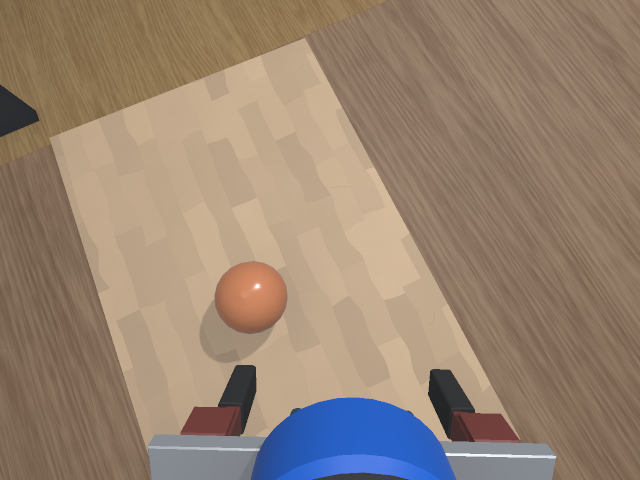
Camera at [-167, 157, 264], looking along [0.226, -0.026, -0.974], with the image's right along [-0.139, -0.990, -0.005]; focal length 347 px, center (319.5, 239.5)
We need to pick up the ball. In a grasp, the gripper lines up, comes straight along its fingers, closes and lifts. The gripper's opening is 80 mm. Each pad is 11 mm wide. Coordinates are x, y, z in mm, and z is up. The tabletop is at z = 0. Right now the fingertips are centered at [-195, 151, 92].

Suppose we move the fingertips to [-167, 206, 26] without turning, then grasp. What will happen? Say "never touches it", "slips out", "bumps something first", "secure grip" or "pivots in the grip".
slips out
